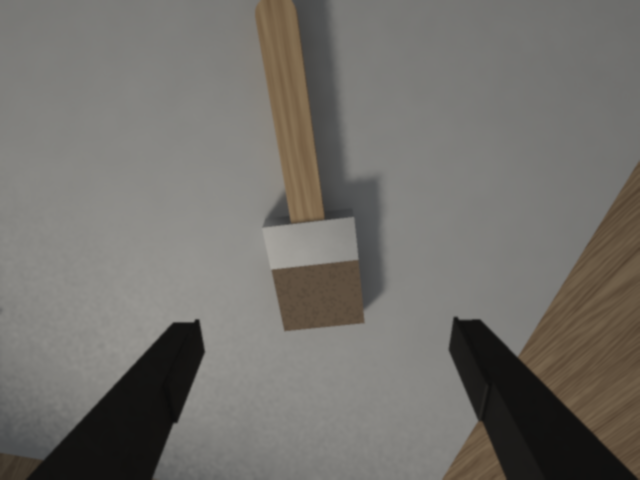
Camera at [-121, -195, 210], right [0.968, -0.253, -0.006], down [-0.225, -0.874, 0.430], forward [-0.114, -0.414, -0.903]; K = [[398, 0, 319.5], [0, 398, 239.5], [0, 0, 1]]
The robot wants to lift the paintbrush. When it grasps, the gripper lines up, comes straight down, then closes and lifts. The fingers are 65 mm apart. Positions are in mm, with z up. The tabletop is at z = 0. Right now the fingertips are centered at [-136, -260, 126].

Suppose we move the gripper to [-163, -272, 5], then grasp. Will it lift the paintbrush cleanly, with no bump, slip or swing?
No.
